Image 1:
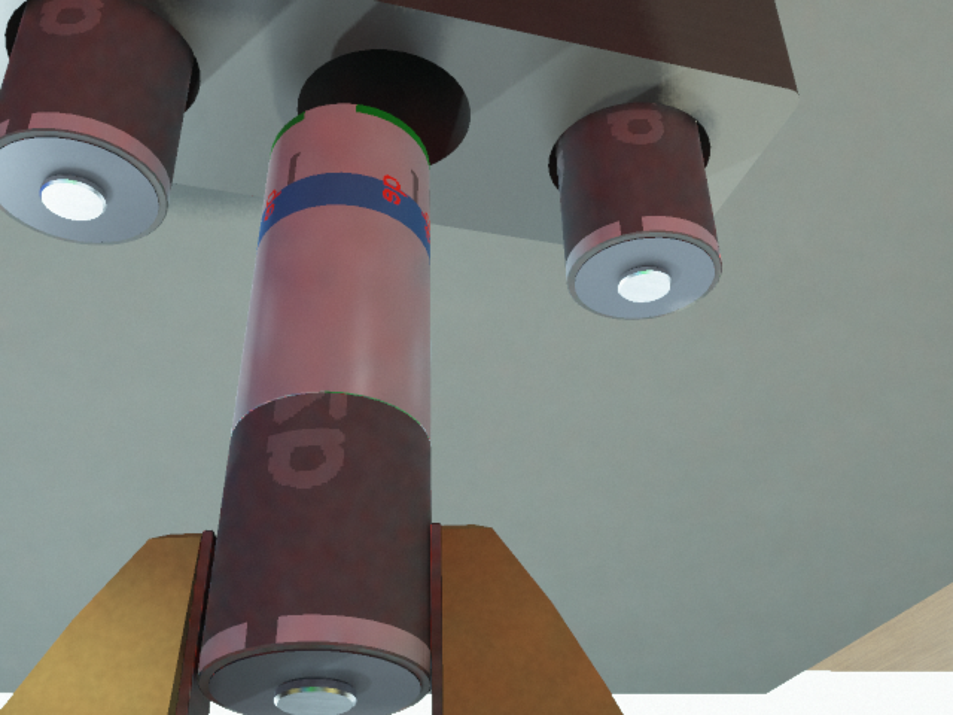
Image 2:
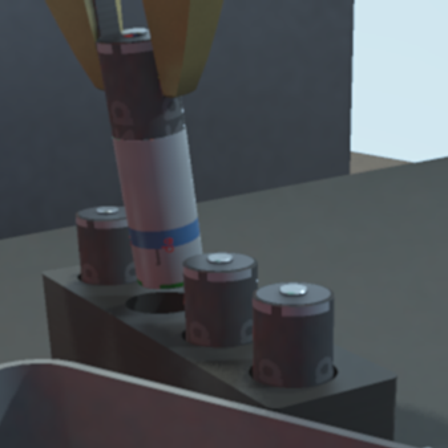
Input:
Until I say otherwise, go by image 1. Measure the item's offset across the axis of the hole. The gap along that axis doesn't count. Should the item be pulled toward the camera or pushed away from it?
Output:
pulled
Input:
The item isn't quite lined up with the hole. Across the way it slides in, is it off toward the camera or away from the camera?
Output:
away
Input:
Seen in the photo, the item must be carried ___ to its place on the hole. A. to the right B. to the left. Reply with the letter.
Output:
A
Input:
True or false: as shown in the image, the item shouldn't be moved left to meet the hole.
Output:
True
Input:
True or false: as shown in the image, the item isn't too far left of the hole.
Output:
False
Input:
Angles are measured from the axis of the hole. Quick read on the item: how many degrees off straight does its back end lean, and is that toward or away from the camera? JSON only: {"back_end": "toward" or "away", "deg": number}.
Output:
{"back_end": "toward", "deg": 7}
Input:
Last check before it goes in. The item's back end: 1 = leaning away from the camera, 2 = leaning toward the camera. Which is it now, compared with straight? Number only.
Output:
2
